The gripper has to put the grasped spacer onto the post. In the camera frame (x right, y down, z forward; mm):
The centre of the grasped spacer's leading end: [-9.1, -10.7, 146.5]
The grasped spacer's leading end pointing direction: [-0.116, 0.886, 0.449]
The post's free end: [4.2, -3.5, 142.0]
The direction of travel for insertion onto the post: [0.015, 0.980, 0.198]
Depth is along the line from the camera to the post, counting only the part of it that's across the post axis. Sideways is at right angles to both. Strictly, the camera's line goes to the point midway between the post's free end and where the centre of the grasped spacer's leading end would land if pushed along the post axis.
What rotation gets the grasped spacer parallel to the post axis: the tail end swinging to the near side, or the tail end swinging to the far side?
Far side

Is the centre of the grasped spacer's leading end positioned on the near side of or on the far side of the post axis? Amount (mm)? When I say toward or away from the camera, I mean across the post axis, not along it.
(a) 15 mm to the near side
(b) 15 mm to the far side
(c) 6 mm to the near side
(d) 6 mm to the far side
d

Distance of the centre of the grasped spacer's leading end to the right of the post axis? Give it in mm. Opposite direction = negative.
-13

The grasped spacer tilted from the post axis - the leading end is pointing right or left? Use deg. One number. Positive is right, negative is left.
-7.2
